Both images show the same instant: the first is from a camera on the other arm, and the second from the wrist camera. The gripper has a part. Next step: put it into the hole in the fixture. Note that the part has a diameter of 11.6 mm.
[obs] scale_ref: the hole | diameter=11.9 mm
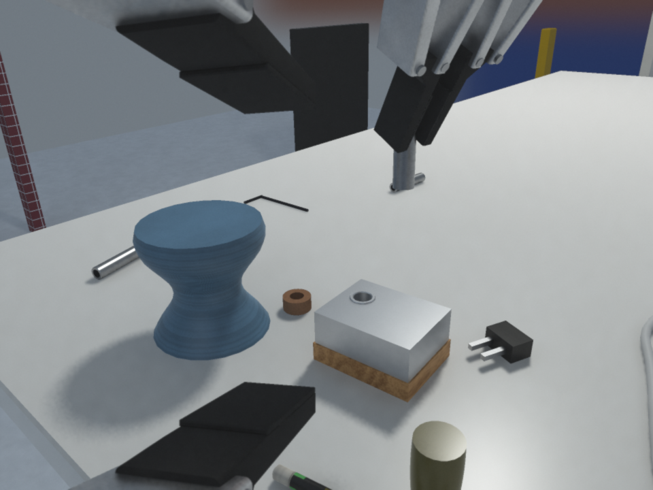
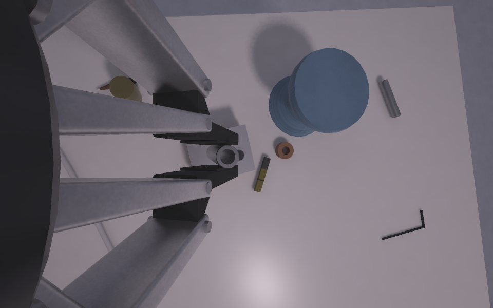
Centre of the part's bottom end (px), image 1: (403, 187)
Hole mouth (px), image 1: (362, 296)
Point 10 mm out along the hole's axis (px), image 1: (362, 282)
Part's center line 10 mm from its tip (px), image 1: (403, 168)
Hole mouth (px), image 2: (238, 155)
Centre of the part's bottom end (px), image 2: (214, 152)
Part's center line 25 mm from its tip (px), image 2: (219, 154)
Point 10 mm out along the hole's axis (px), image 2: (240, 155)
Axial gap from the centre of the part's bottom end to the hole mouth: 82.5 mm
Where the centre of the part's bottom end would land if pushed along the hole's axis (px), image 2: (208, 153)
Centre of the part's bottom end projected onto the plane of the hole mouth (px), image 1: (397, 318)
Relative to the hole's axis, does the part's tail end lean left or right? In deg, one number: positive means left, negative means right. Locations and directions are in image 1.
0.3
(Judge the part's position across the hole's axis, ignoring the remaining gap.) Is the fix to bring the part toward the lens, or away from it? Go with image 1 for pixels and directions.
Away from the lens, 24.7 mm.
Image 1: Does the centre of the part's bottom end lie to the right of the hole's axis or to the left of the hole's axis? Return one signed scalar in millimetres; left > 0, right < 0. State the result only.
-22.0
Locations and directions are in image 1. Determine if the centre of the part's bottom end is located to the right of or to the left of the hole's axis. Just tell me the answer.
Right
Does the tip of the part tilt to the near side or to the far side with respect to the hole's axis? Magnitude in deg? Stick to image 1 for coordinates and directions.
3.4° to the near side
